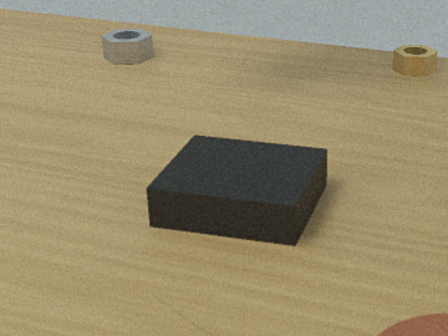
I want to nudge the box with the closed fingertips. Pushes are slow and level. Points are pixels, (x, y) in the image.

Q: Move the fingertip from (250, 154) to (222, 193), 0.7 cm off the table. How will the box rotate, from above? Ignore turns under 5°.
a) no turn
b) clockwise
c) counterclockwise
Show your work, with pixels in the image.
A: In the image, it goes mostly down.
The center of mass is at (241, 186). Projected to the push's height, it's at (241, 194).
The push's line passes left of the center of mass.
Pushing down, left of the center of mass, turns it counterclockwise.
Answer: c
